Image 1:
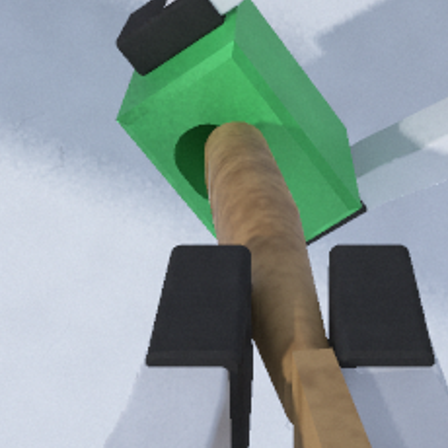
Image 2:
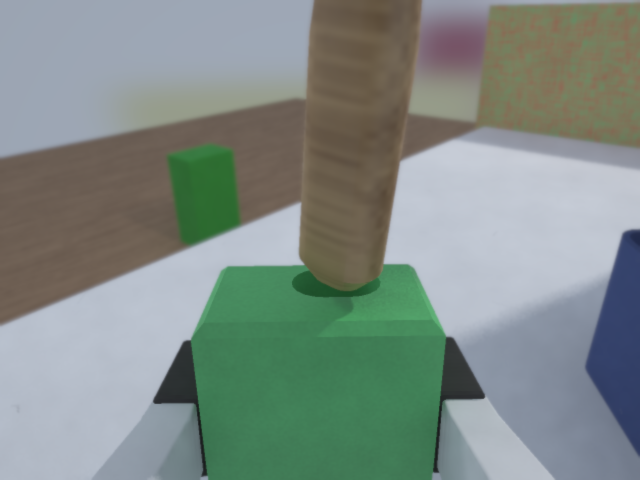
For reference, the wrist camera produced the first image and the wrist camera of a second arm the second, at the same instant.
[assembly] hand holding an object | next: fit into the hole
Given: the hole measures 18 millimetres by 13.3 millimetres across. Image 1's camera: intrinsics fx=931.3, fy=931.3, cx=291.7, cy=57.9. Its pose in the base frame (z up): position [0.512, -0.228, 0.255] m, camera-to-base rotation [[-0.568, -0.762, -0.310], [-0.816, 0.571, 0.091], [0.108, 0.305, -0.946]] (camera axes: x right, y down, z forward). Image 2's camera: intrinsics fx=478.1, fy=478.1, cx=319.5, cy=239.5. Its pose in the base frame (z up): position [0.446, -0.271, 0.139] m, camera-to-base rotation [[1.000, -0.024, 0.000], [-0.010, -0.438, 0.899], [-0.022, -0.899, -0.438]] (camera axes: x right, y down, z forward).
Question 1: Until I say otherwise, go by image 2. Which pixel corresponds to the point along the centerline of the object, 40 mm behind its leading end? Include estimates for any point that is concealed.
(361, 57)
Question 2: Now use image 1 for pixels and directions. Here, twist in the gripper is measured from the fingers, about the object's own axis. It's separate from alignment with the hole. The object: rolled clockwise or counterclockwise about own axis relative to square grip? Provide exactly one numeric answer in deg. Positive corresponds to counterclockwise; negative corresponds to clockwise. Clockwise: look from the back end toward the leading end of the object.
1
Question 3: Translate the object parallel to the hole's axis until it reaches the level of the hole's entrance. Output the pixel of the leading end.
(235, 150)
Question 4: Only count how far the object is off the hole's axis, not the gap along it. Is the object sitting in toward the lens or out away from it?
in
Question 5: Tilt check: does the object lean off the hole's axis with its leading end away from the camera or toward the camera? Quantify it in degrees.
away, 11°
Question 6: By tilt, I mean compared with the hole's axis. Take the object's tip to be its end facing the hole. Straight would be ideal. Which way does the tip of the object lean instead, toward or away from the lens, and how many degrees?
Away from the lens, 11°
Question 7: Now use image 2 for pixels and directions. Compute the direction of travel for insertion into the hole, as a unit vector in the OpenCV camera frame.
[0.01, 0.93, 0.35]
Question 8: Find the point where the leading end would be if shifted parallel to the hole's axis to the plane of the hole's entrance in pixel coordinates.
(338, 292)
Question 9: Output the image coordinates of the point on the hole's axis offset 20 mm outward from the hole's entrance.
(336, 185)
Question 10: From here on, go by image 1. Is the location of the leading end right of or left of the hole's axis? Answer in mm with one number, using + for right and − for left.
3
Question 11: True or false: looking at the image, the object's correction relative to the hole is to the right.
False
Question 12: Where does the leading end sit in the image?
(234, 158)
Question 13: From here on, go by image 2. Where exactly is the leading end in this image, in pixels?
(338, 276)
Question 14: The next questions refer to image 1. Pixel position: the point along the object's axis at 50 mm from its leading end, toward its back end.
(267, 260)
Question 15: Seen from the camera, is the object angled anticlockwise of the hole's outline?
No
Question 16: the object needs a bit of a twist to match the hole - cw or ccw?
ccw
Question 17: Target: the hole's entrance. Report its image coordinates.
(215, 164)
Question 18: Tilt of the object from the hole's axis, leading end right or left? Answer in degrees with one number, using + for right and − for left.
-6
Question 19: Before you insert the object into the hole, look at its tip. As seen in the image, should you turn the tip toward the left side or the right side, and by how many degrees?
The right side, 6 degrees
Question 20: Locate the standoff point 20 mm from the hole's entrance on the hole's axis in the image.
(210, 216)
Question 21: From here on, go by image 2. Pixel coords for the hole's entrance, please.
(336, 281)
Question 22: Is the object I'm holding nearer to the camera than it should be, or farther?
It's nearer than it should be.
